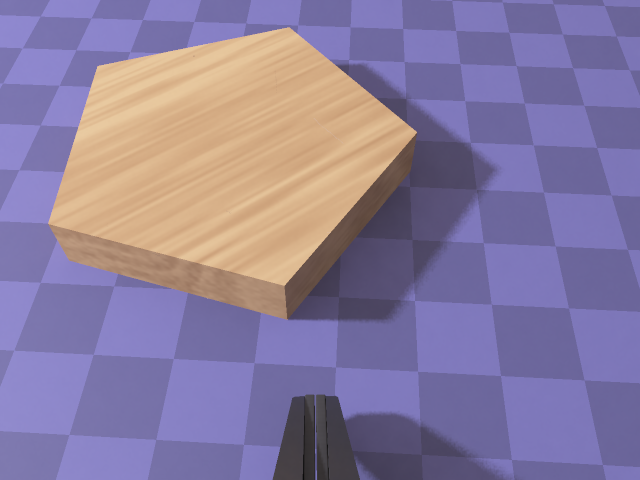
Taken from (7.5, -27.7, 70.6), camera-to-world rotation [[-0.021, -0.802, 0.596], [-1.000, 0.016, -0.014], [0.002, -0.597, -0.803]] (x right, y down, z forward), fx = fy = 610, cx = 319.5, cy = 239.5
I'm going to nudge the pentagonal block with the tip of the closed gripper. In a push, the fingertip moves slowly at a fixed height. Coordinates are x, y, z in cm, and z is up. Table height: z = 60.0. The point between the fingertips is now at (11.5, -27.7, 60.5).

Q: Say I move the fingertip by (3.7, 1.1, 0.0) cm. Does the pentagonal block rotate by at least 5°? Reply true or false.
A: false
